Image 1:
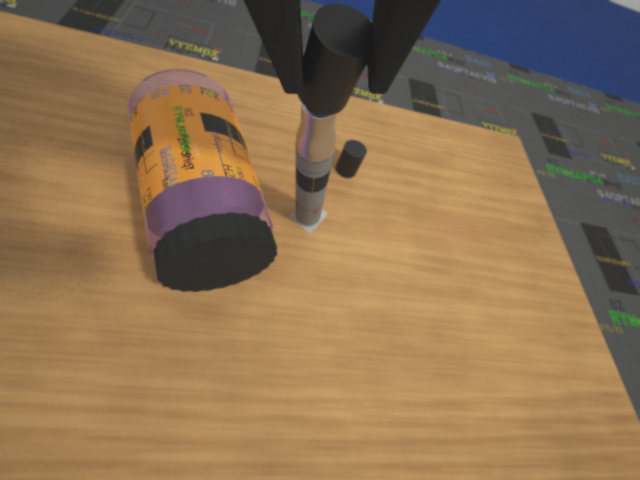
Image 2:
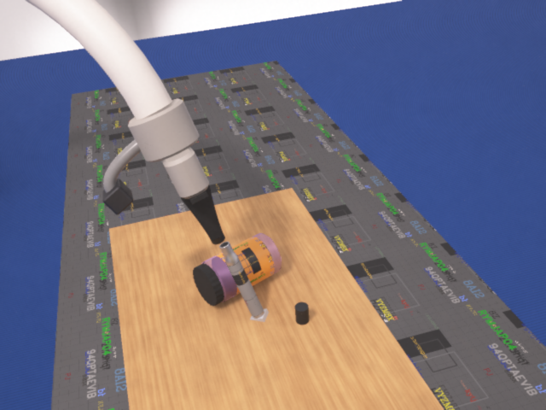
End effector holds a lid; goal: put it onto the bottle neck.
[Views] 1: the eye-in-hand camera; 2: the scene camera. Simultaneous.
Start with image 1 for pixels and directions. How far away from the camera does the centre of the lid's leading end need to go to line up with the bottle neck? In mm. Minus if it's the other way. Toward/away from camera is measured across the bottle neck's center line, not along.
3.8

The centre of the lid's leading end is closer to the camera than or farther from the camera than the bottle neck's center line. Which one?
closer

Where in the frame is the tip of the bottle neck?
x=319, y=102

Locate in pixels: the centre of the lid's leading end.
x=322, y=92

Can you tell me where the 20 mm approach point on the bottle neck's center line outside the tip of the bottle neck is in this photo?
x=324, y=55

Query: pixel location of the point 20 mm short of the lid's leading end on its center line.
x=342, y=40

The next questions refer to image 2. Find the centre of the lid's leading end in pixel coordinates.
x=218, y=239

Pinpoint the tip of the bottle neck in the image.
x=224, y=244

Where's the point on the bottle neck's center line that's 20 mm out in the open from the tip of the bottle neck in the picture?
x=217, y=231

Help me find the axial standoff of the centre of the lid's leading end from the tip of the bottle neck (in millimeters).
9.4 mm

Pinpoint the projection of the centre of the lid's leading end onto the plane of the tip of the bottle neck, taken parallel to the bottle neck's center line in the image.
x=221, y=246

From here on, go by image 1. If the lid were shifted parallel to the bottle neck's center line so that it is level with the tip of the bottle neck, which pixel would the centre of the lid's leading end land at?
x=320, y=111
